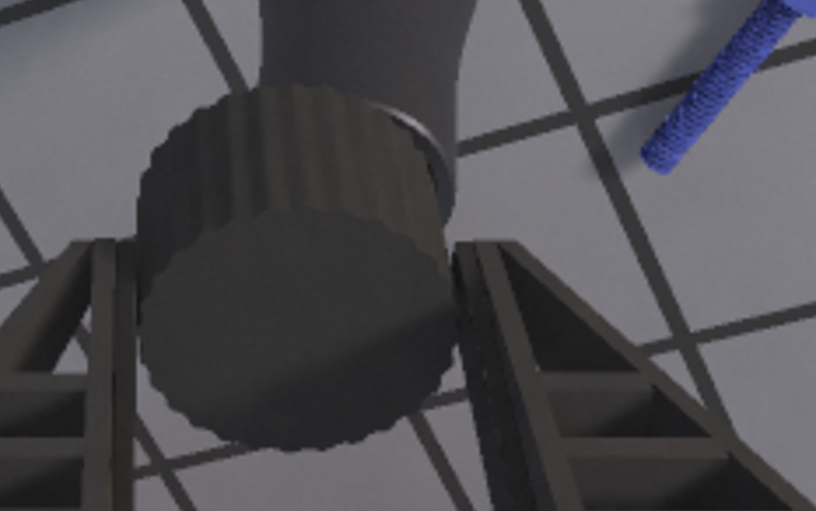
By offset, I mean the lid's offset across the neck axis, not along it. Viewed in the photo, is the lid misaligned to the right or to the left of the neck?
Left

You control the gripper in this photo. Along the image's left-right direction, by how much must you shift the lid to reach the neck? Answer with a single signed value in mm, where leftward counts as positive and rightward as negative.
-5.1 mm

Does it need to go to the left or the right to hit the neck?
right

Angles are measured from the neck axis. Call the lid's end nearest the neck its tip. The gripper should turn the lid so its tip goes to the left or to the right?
So the tip goes to the right.

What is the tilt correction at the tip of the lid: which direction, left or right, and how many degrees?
Right, 8.8°

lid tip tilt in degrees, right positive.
-8.8

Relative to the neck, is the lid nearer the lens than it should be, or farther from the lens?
Nearer

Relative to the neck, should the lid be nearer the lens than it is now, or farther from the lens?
Farther

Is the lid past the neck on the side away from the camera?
No
